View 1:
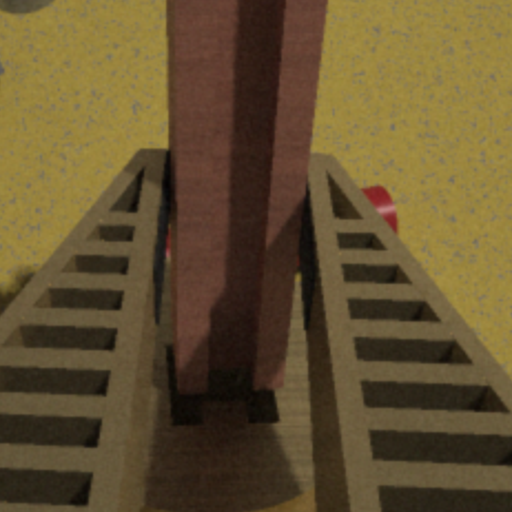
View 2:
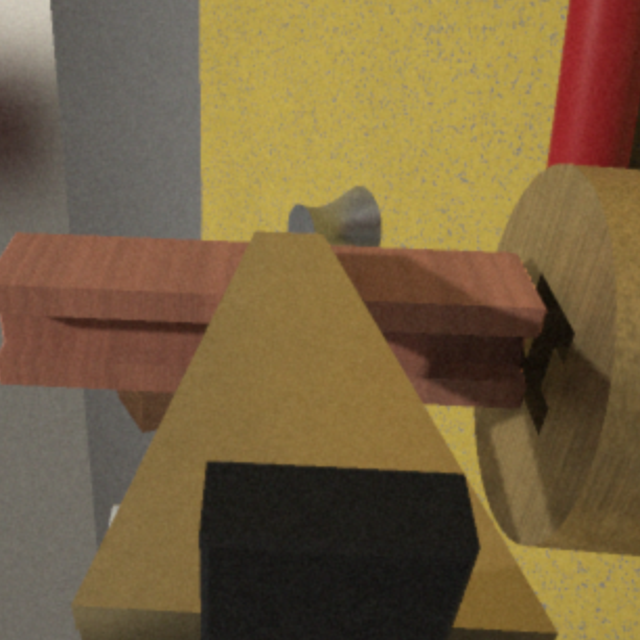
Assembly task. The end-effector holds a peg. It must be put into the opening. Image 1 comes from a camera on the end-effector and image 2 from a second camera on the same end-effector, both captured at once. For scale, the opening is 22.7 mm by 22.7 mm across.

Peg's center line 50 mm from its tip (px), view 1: [232, 170]

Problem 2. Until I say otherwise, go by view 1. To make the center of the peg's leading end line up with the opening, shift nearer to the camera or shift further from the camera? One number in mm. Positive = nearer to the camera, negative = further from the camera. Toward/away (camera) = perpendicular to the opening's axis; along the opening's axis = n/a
6
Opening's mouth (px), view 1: [220, 381]
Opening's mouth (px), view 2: [540, 352]
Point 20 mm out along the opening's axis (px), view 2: [434, 343]
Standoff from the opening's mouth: 3 mm
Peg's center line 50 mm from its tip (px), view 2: [263, 318]

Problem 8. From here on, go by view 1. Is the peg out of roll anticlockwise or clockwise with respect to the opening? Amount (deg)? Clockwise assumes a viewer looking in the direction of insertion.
0 degrees
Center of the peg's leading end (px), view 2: [520, 329]

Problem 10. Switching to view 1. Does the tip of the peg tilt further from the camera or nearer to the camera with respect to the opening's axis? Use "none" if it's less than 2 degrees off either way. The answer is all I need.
none

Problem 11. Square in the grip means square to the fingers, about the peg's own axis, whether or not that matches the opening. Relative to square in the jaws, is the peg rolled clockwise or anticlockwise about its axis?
Anticlockwise
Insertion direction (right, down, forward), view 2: [1.00, 0.09, -0.02]
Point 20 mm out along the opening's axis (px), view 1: [227, 317]
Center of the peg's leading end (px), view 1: [224, 353]

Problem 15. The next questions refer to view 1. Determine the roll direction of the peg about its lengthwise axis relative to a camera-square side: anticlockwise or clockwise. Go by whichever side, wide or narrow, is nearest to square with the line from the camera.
Anticlockwise
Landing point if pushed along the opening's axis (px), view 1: [223, 361]

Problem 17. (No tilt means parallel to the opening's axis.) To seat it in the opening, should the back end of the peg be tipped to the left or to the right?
right

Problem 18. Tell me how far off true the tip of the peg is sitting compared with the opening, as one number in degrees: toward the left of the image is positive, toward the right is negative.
-2°
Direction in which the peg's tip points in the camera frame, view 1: [0.01, 0.75, 0.66]
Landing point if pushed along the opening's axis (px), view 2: [534, 330]
